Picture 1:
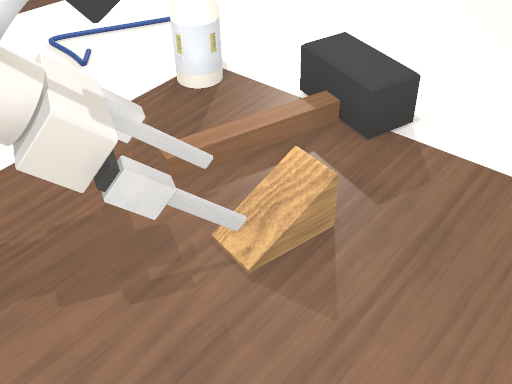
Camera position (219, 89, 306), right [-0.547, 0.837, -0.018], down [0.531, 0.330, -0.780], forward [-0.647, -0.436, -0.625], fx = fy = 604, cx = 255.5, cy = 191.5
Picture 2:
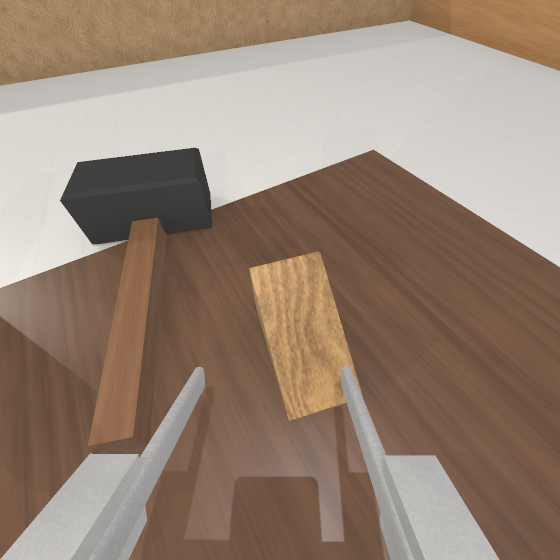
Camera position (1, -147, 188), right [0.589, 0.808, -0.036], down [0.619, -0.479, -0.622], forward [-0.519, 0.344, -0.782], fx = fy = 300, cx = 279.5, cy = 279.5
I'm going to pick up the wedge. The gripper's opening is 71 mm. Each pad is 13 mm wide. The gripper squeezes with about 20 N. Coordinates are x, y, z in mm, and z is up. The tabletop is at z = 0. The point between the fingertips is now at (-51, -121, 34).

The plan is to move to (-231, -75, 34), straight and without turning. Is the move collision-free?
No.

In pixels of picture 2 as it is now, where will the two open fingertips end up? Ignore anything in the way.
(158, 187) and (237, 185)

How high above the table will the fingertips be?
34 mm
